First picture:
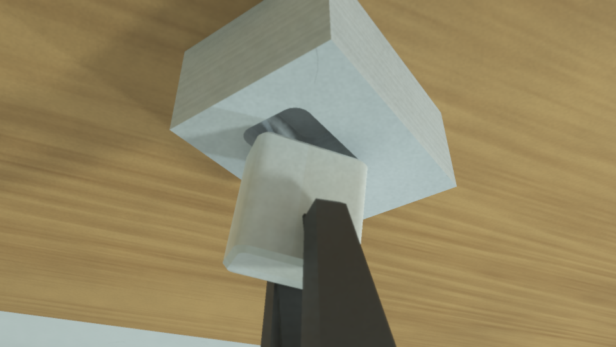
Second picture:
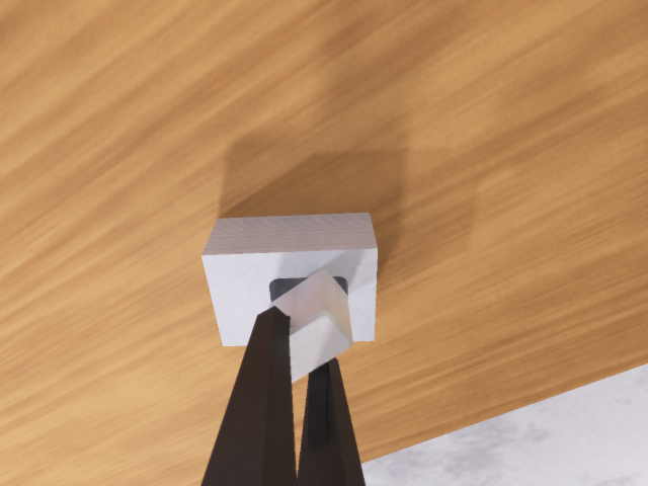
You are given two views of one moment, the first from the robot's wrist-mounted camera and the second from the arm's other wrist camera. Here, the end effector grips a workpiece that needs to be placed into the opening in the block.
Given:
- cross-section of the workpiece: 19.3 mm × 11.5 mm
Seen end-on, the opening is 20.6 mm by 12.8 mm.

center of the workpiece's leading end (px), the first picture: x=306, y=159
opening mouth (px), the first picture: x=304, y=151
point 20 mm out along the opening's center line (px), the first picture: x=305, y=256
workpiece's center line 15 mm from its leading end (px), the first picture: x=293, y=240
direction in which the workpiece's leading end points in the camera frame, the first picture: [0.13, -0.86, 0.50]
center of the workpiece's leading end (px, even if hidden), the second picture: x=307, y=301
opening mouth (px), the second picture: x=309, y=296
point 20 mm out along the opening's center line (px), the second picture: x=308, y=354
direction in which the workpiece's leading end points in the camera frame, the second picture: [-0.01, -0.38, 0.92]
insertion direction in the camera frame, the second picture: [-0.01, -0.53, 0.85]
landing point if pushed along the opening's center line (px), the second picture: x=307, y=297
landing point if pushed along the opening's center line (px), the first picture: x=306, y=152
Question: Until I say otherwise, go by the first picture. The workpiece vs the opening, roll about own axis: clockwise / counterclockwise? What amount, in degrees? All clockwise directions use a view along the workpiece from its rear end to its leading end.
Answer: 34.2° counterclockwise
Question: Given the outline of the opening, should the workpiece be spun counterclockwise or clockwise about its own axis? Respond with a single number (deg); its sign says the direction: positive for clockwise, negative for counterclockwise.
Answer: 34.2
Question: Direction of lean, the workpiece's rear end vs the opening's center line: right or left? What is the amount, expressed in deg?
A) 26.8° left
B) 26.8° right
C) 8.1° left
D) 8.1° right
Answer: C
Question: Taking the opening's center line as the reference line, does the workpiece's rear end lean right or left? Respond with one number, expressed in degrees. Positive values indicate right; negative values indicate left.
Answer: -8.1
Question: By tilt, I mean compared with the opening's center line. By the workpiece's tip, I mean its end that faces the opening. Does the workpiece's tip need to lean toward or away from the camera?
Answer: It needs to lean away from the camera.
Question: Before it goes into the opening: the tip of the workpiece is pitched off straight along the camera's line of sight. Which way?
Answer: Toward the lens
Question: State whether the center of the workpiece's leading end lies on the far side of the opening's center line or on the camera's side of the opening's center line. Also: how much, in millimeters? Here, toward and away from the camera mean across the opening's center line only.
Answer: 0 mm
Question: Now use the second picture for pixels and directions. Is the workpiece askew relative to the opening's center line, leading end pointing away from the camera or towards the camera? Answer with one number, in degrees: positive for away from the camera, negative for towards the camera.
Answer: 9.9
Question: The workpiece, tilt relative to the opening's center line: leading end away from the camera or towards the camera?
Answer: away
